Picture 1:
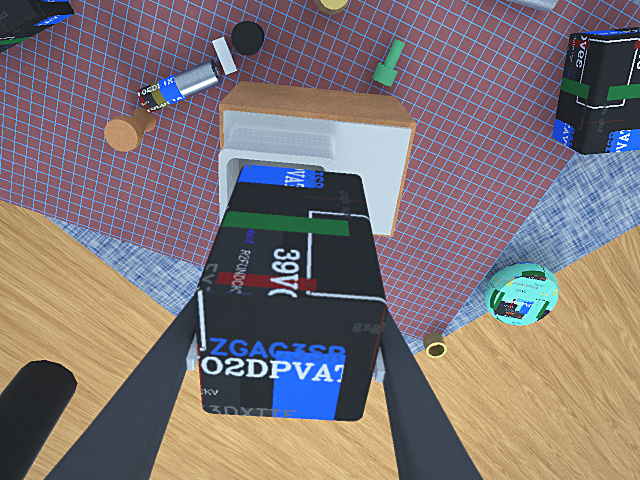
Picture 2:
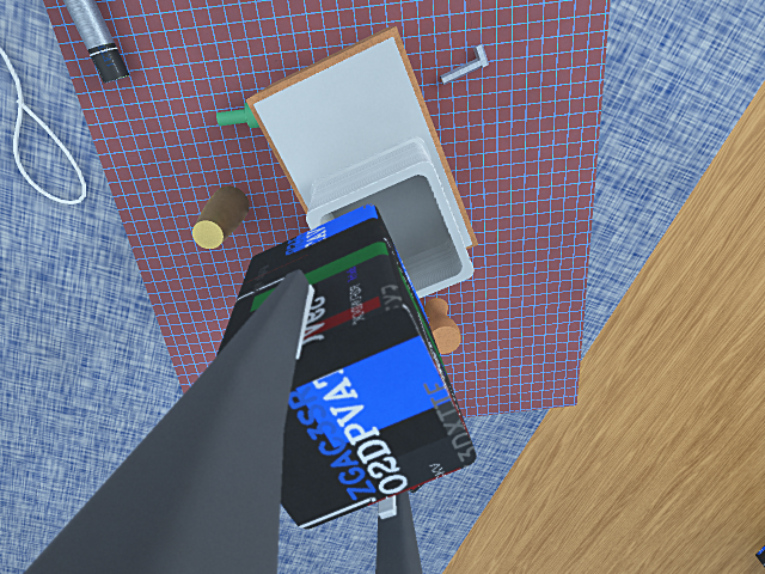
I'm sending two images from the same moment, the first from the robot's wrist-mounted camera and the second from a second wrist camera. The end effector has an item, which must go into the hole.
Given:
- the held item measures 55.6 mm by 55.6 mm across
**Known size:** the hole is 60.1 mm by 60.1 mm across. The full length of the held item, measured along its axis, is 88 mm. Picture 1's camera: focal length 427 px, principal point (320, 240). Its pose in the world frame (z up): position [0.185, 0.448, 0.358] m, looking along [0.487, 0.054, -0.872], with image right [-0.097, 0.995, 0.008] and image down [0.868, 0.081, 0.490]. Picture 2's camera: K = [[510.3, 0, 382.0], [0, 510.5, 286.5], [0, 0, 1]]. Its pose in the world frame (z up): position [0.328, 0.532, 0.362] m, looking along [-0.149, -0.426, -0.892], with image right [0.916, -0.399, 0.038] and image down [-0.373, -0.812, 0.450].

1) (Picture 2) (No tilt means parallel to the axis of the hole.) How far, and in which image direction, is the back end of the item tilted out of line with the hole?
3° to the right
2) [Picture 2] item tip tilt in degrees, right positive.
-3
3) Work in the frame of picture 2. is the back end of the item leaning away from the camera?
no
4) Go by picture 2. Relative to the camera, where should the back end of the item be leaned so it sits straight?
Away from the camera
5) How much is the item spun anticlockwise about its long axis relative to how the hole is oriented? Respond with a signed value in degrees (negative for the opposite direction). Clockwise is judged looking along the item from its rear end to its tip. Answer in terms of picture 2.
0
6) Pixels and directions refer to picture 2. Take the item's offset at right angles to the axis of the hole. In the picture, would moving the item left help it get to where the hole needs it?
No
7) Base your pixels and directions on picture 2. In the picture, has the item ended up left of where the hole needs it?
Yes
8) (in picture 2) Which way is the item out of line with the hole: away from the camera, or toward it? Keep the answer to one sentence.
It is out of line toward the camera.
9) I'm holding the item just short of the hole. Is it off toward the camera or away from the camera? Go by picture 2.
It's off toward the camera.
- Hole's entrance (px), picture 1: (275, 207)
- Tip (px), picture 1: (298, 221)
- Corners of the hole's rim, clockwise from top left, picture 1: (226, 157), (327, 166), (318, 252), (227, 245)
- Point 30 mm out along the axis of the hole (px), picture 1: (270, 230)
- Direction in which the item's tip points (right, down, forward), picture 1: [0.00, -0.54, 0.84]
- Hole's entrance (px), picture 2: (392, 246)
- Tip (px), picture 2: (340, 287)
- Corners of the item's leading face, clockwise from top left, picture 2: (247, 258), (374, 200), (425, 313), (311, 363)
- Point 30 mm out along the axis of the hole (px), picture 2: (396, 270)
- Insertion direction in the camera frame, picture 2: [-0.04, -0.45, 0.89]
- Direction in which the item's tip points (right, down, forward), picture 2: [-0.10, -0.42, 0.90]
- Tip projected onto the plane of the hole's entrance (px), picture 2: (344, 237)
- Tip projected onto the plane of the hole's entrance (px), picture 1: (301, 178)
